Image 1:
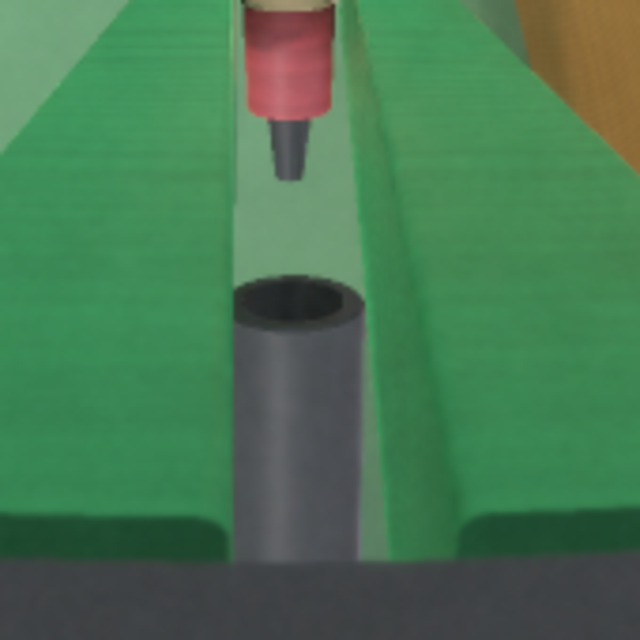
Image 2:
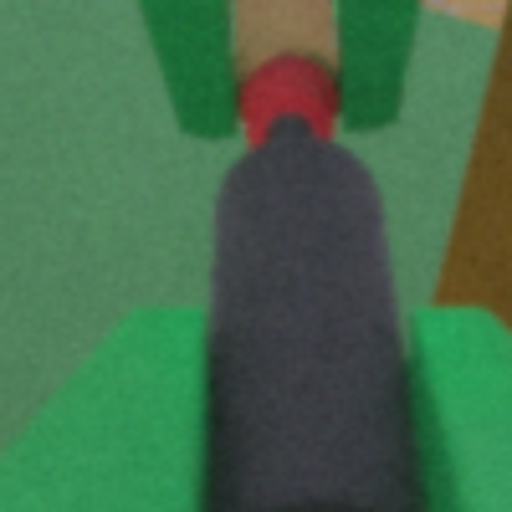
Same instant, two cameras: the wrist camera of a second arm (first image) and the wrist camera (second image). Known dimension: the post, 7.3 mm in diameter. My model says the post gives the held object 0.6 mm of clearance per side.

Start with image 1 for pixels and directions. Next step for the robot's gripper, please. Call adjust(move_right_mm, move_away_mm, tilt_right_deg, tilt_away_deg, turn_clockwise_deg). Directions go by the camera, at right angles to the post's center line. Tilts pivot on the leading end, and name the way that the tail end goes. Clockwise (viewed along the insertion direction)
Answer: adjust(-0.3, -0.1, 0, 0, 0)
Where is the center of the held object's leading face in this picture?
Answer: x=293, y=300
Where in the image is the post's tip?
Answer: x=289, y=177
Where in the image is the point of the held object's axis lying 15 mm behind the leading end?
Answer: x=293, y=460
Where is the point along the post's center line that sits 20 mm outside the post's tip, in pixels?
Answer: x=290, y=400
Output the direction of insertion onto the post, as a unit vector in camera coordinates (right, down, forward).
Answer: [-0.01, -0.99, -0.16]
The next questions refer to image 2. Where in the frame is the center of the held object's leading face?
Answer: x=298, y=214
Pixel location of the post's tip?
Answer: x=291, y=160
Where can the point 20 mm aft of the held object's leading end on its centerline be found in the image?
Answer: x=304, y=329
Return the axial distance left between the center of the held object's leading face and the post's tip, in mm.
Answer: 10.9
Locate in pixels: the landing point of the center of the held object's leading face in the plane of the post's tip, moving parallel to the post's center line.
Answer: x=295, y=161
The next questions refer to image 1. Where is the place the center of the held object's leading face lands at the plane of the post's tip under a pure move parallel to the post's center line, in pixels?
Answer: x=292, y=176
